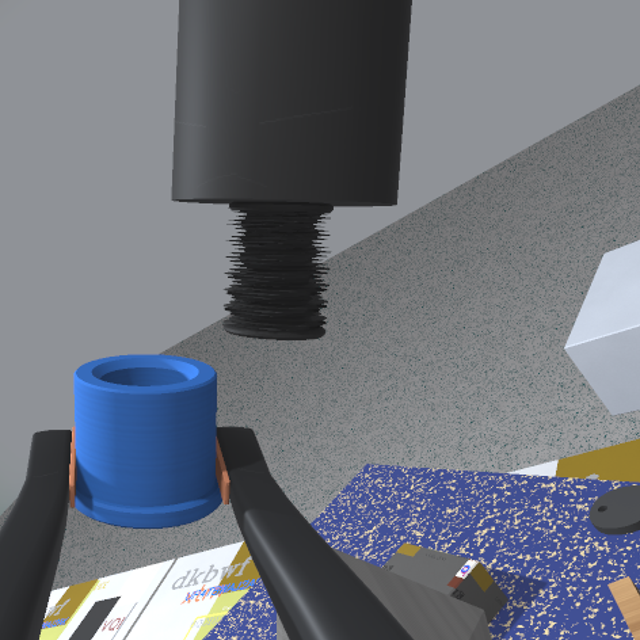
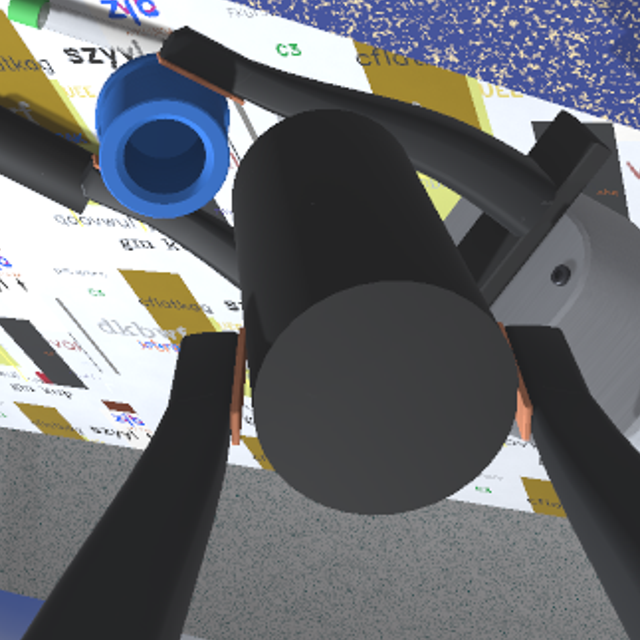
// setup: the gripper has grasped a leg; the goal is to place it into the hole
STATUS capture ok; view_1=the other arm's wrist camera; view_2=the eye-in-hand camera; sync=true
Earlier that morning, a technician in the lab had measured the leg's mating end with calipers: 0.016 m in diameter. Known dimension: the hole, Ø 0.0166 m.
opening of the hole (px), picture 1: [145, 371]
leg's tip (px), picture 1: [273, 333]
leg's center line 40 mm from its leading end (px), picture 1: [288, 62]
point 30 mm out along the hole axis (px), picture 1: [144, 206]
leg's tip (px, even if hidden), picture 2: [312, 160]
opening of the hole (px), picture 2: [165, 160]
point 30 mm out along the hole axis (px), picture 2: [168, 229]
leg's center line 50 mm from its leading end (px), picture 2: [347, 272]
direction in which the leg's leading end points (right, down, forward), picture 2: [-0.08, -0.35, 0.94]
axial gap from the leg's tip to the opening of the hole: 11.6 mm
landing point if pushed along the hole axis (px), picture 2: [304, 136]
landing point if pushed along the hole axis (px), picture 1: [271, 405]
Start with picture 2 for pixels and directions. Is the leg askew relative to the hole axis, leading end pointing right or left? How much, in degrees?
right, 1°
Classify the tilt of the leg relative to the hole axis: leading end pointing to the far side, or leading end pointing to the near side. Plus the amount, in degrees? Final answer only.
far side, 5°
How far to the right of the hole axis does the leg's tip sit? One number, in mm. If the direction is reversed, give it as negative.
28.4
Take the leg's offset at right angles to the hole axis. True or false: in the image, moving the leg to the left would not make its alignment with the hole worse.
True
